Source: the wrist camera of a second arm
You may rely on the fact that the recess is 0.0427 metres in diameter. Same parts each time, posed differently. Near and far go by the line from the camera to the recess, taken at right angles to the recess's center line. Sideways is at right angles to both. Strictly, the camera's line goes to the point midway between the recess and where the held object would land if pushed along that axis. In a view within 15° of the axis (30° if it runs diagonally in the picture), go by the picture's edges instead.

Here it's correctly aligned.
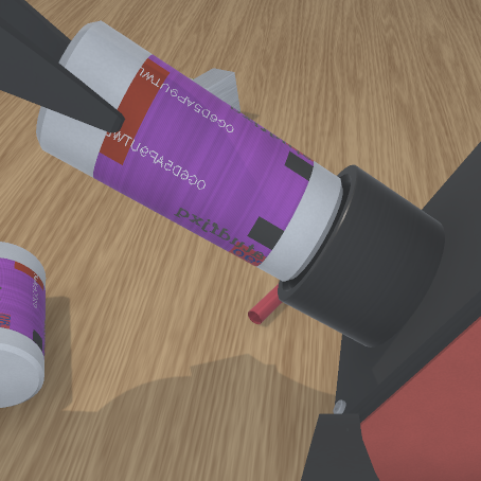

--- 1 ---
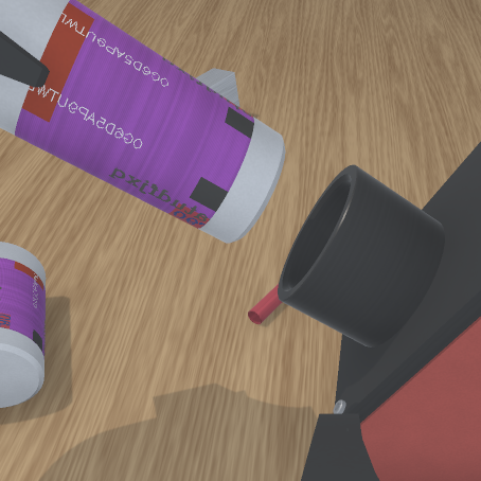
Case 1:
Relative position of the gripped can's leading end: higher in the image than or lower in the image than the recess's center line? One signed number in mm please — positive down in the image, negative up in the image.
-1.7

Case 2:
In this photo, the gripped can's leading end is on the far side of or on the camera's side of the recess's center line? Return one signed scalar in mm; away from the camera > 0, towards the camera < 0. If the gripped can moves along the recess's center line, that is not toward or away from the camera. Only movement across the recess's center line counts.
5.3

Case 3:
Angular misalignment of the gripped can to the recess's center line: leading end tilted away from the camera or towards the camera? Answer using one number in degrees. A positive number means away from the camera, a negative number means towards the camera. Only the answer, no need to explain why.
9

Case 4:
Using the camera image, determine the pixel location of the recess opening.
(314, 232)
